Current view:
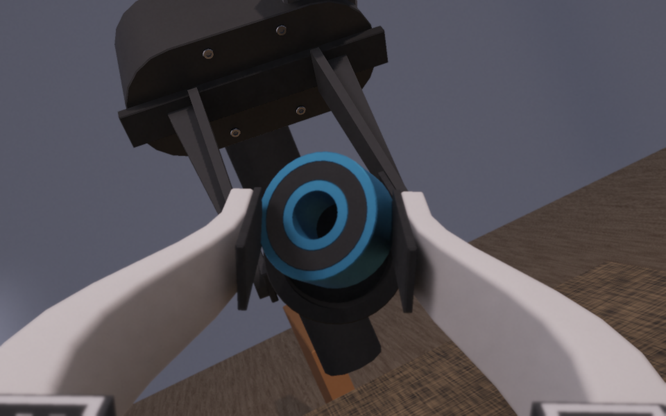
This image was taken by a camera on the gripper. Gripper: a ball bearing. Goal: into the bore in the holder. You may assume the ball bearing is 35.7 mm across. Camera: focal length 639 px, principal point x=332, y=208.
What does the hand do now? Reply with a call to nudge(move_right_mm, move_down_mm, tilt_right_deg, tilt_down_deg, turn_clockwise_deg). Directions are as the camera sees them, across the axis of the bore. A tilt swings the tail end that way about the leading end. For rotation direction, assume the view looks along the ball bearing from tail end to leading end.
nudge(-0.4, 8.1, 25, 12, 0)
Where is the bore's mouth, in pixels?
x=335, y=251
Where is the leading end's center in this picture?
x=337, y=226
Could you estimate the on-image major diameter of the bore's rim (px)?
114
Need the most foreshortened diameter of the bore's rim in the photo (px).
113
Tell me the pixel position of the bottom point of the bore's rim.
x=335, y=308
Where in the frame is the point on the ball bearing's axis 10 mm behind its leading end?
x=322, y=218
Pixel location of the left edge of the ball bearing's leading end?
x=283, y=232
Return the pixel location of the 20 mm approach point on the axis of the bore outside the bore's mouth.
x=336, y=254
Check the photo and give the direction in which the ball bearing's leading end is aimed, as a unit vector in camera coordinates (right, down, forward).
[0.42, 0.23, 0.88]
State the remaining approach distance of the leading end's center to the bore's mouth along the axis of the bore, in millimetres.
Hard to tell from nearly end-on: about 10 to 32 mm. A look from the side would settle it.
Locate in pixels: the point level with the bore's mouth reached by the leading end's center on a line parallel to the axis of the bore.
x=337, y=226
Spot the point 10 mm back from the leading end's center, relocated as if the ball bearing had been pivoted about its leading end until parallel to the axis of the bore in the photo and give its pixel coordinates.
x=337, y=226
